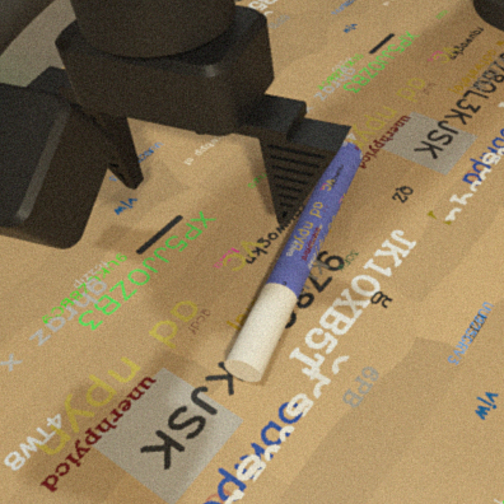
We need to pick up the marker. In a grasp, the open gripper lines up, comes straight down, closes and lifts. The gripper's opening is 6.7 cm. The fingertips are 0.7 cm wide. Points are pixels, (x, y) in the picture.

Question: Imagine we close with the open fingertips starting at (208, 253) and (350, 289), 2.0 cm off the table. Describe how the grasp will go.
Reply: The fingers miss it, and close on air.
